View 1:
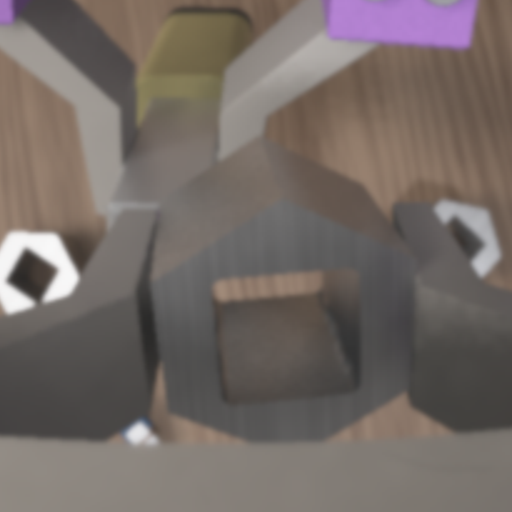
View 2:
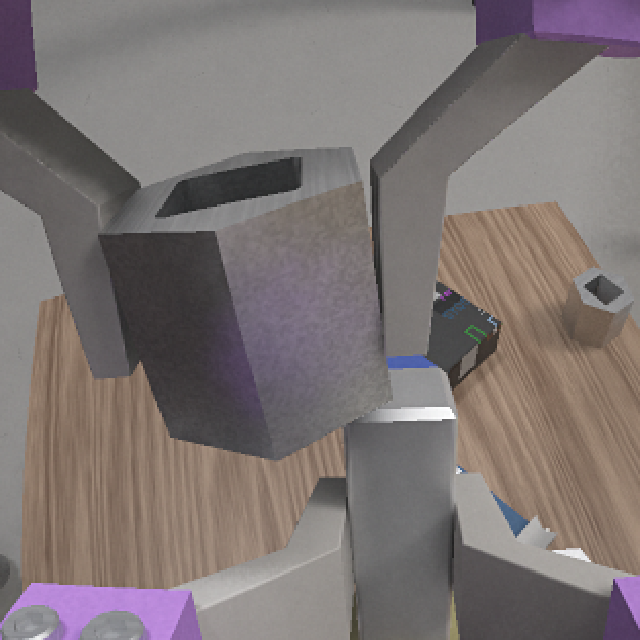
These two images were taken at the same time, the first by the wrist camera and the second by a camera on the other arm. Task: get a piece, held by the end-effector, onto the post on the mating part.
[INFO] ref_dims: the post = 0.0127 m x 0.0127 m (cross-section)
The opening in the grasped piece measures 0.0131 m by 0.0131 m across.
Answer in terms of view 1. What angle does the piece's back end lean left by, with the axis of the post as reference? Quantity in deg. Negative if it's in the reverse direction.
-4.2
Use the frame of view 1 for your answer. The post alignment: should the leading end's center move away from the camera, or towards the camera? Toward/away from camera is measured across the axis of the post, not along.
away
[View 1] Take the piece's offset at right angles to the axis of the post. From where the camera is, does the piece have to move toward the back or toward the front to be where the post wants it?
back
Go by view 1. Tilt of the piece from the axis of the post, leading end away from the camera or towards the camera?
away
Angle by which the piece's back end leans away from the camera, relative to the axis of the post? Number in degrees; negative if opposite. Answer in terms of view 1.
-9.3
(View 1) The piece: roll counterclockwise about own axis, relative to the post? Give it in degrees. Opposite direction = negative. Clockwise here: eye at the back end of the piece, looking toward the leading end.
4.3
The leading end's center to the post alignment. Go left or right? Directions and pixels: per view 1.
left
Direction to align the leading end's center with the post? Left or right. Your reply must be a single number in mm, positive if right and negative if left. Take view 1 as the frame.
-13
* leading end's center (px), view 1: (265, 246)
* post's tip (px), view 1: (158, 253)
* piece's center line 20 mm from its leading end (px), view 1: (285, 324)
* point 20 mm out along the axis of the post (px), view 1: (134, 354)
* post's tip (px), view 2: (397, 387)
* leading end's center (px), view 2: (280, 384)
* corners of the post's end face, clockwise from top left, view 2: (351, 370), (438, 367), (449, 406), (349, 410)
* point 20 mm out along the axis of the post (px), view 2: (392, 214)
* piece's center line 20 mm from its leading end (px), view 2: (239, 213)
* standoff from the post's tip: 2 mm
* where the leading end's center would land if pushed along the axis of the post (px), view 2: (282, 403)
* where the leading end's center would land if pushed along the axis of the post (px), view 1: (265, 237)
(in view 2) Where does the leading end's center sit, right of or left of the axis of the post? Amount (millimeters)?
left, 13 mm
